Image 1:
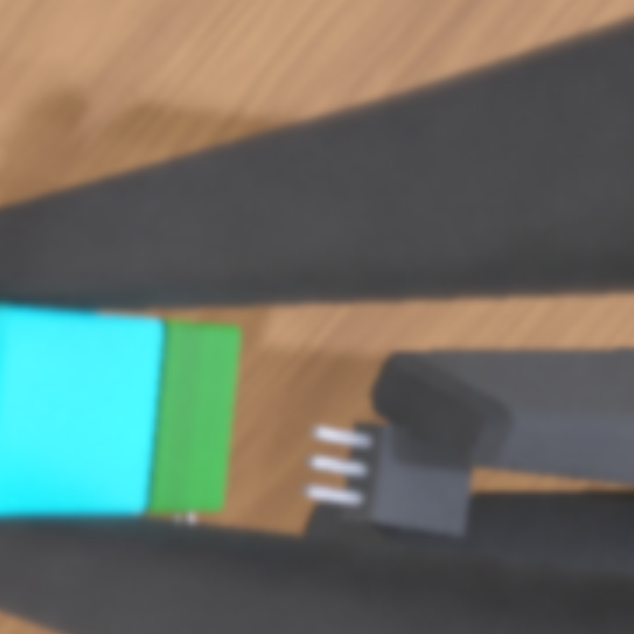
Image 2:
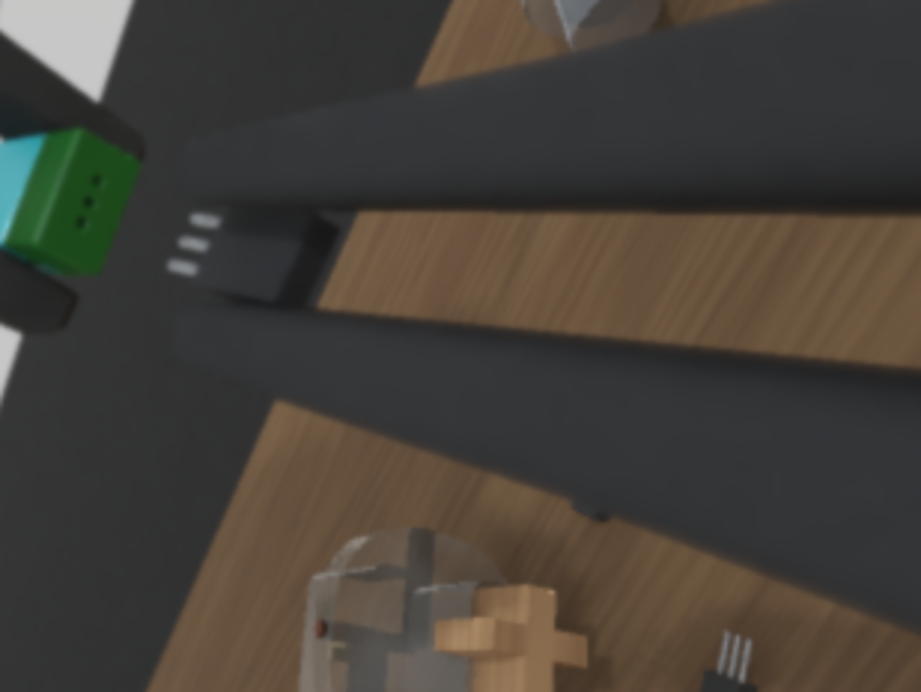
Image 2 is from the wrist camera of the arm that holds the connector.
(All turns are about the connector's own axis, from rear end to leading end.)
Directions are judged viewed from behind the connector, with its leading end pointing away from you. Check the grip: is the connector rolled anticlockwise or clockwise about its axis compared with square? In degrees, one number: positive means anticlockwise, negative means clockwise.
-23

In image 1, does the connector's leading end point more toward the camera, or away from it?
Toward
